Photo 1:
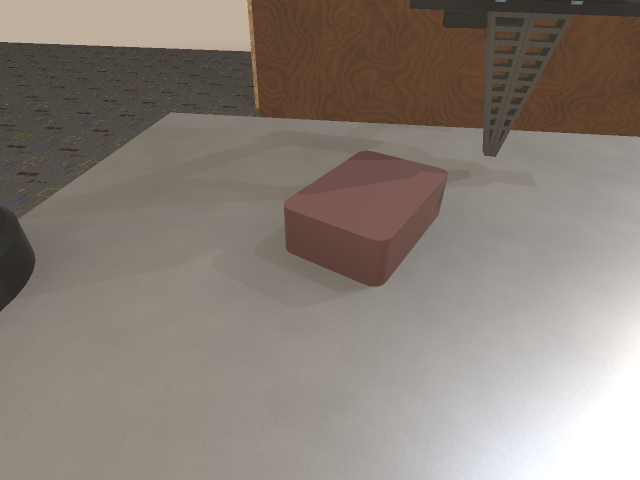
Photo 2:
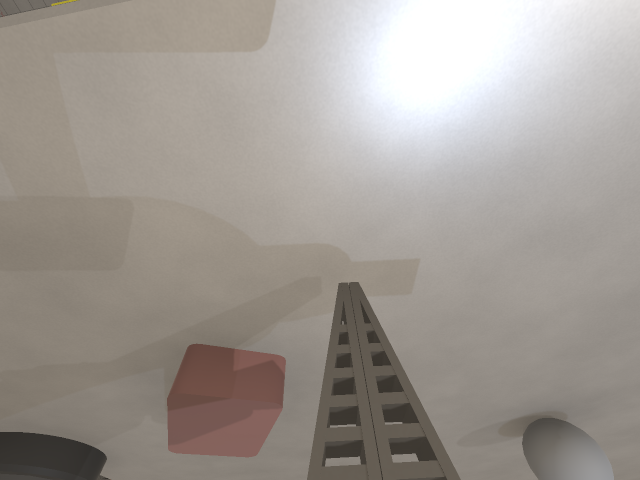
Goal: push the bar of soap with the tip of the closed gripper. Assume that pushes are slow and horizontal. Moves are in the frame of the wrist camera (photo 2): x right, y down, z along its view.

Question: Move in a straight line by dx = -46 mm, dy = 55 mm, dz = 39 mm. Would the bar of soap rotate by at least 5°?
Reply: No

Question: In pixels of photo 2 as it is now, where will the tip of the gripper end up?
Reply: (248, 387)

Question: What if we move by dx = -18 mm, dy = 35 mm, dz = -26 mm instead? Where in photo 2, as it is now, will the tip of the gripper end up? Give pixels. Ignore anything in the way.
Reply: (289, 447)

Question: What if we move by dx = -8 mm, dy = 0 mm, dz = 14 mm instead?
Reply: (324, 285)
